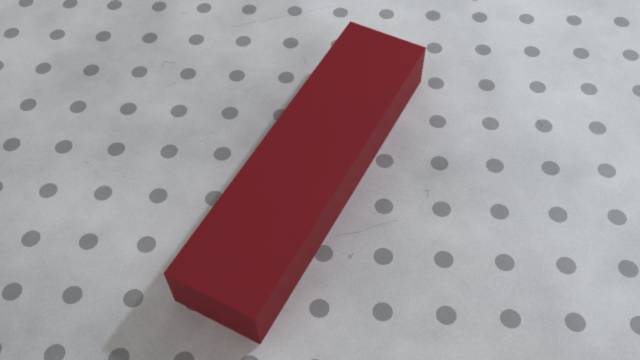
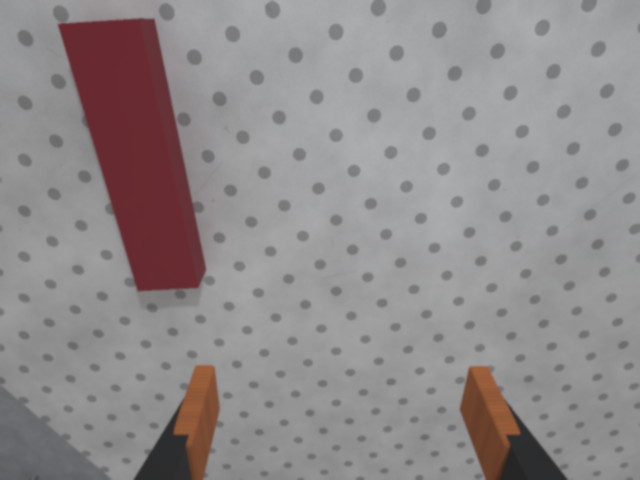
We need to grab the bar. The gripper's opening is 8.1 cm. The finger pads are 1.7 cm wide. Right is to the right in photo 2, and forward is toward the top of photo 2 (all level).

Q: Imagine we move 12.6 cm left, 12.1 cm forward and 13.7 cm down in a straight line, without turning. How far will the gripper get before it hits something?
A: All the way
